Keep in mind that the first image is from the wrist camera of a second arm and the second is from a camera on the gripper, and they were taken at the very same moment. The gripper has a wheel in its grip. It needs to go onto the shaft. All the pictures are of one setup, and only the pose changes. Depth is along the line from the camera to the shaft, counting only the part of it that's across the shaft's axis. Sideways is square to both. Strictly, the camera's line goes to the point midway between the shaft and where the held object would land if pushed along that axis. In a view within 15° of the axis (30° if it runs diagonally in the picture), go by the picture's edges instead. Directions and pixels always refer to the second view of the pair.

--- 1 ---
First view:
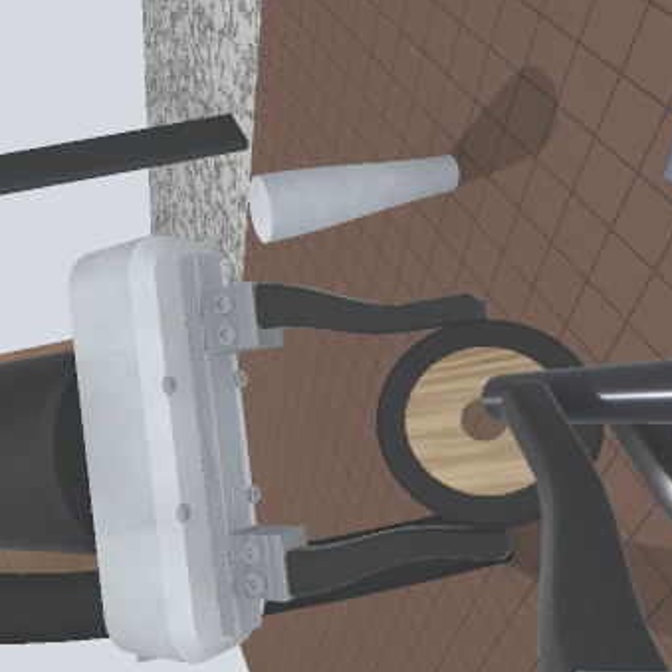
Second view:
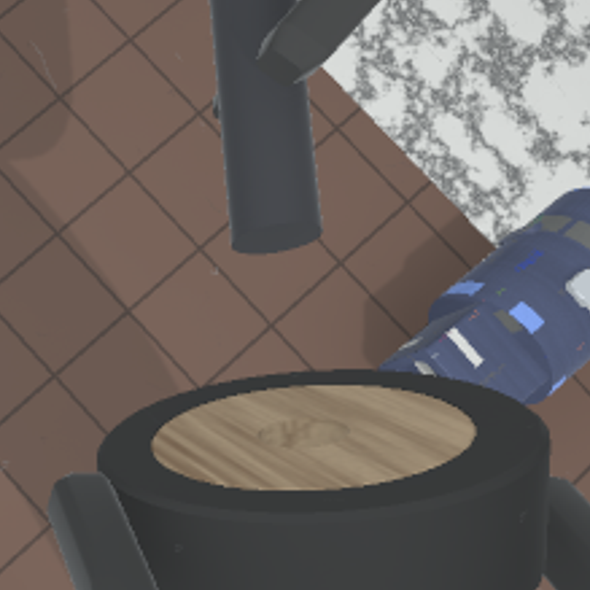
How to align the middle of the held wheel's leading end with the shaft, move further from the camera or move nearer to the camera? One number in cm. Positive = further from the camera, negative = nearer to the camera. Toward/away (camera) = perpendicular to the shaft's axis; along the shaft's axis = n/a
-0.90

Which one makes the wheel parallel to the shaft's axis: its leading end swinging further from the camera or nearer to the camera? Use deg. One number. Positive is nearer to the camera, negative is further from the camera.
-34

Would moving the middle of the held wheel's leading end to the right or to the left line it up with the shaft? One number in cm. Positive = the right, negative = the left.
-0.08

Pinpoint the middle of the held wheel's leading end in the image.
[303, 432]

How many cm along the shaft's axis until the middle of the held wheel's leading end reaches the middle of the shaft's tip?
2.02 cm

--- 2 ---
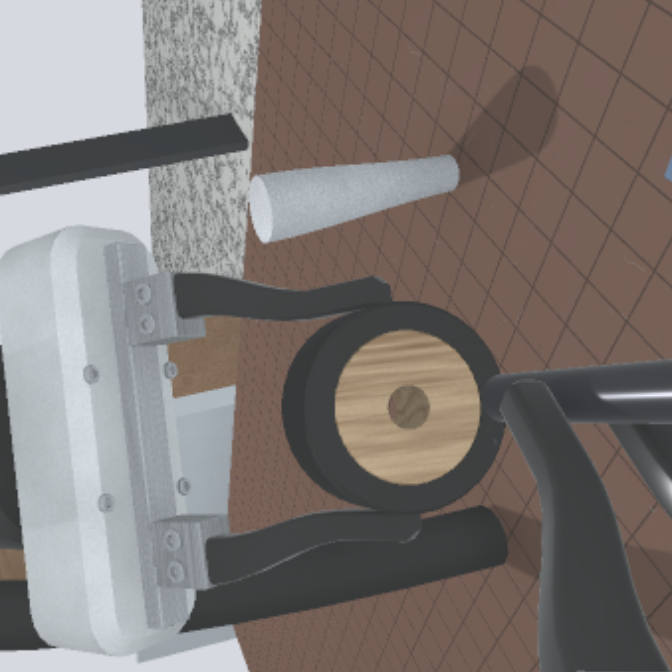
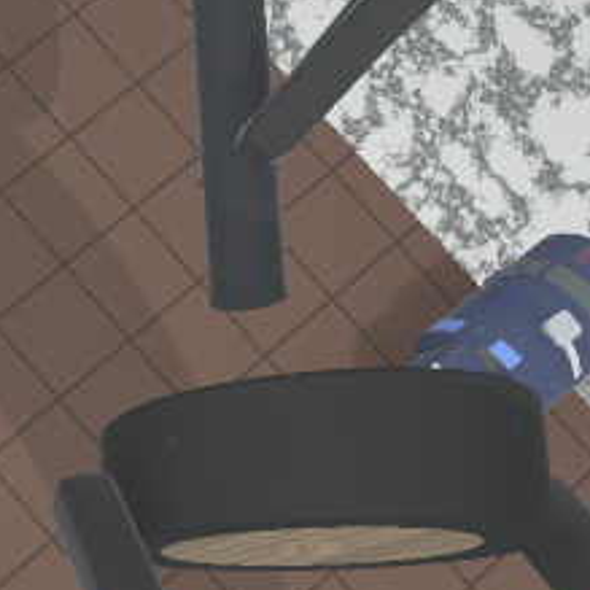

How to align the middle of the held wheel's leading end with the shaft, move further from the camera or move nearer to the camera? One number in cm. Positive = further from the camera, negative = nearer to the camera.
+0.82

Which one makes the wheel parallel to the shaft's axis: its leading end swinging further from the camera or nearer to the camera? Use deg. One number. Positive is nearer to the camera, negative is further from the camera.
0

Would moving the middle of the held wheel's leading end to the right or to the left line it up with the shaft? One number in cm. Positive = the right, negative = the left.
-0.48

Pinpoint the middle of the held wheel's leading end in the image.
[302, 419]

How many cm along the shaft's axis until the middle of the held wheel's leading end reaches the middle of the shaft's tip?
1.83 cm

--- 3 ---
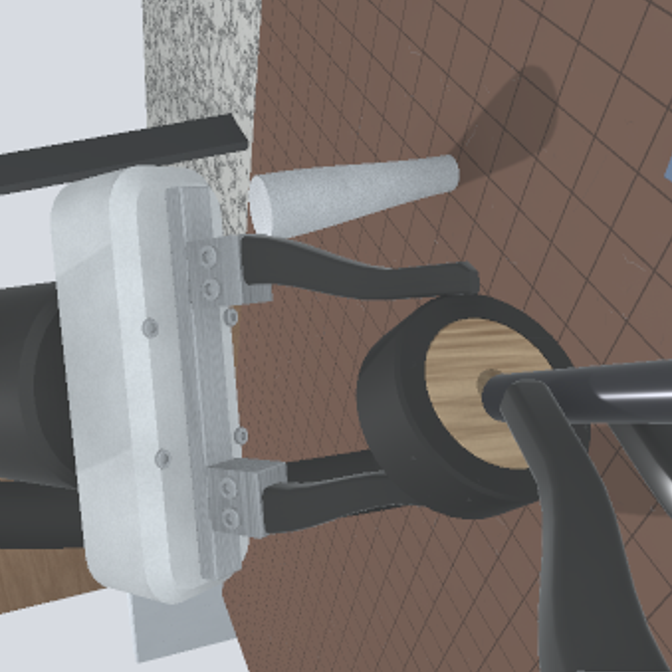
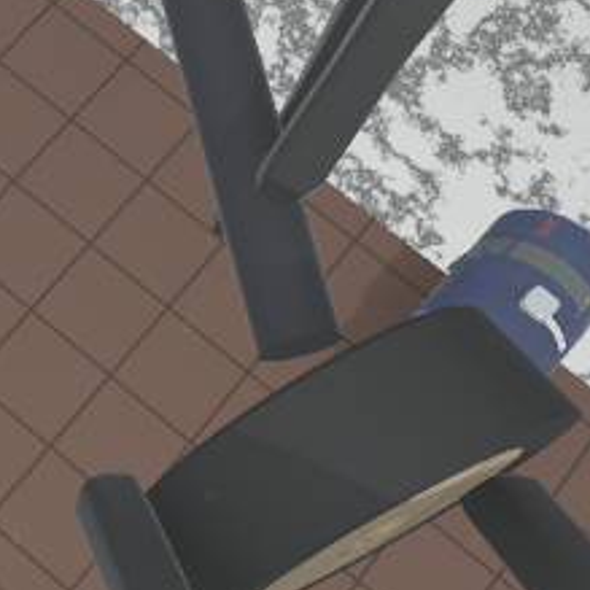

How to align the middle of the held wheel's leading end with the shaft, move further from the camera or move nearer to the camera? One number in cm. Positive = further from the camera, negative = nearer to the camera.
-0.29

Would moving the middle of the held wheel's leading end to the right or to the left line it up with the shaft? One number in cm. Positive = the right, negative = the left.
+0.31

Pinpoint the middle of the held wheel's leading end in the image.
[290, 427]

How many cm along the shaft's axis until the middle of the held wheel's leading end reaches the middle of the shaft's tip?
0.85 cm

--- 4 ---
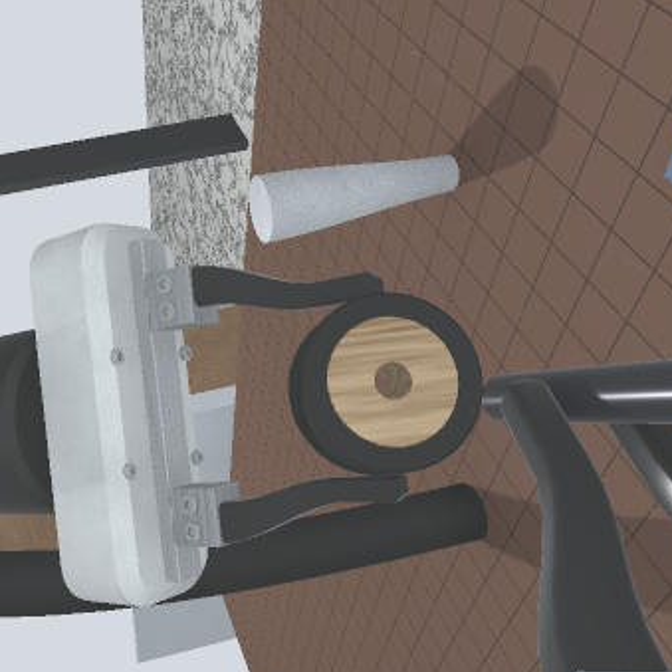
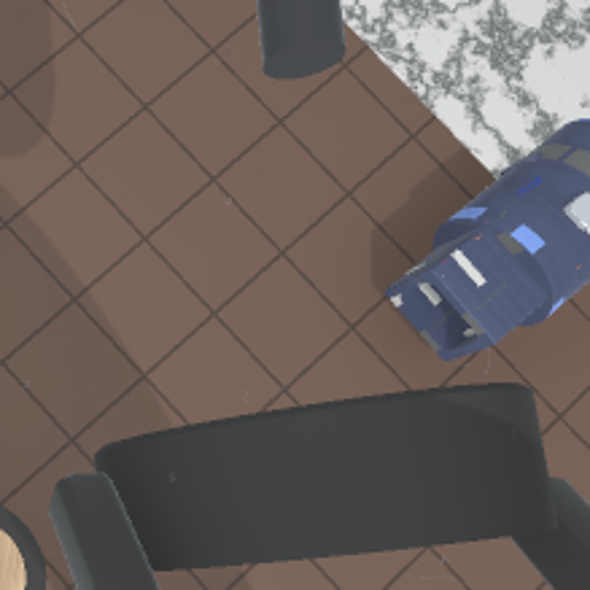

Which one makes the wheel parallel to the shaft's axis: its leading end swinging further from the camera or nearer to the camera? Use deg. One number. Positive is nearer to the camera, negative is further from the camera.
-9

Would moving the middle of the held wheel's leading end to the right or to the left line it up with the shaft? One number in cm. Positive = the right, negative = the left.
+0.47

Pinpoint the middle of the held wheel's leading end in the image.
[294, 420]

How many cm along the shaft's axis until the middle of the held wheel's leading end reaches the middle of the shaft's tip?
4.54 cm
